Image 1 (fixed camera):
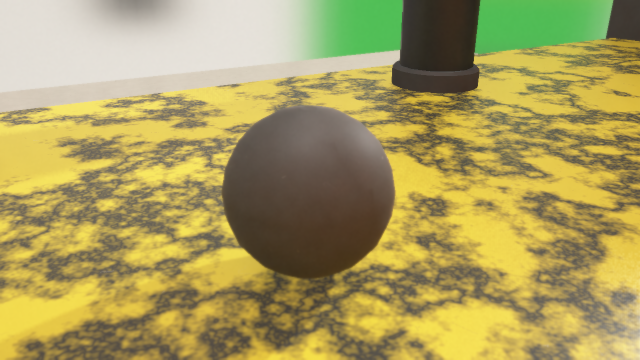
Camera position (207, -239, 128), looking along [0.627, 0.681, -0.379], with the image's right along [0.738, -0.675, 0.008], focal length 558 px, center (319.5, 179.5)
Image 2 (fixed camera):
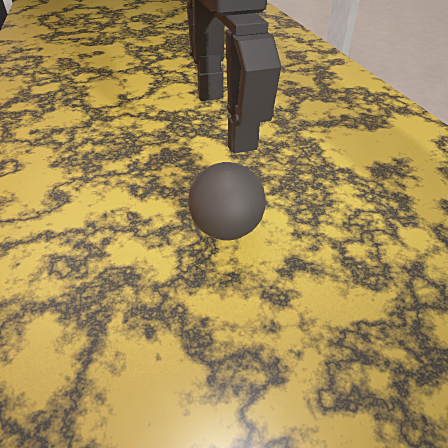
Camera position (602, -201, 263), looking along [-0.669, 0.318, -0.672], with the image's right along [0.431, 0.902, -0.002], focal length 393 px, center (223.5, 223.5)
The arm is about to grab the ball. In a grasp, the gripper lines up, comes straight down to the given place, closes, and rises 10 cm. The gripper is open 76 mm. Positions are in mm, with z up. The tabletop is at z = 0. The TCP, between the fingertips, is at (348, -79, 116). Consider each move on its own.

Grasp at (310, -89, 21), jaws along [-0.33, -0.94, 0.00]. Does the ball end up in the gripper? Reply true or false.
false

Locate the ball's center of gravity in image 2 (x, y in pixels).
(226, 201)

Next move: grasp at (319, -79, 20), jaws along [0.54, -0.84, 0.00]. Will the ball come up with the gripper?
No

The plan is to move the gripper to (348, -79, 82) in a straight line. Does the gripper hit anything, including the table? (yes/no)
no

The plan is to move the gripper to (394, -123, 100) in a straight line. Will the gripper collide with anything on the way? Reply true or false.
false
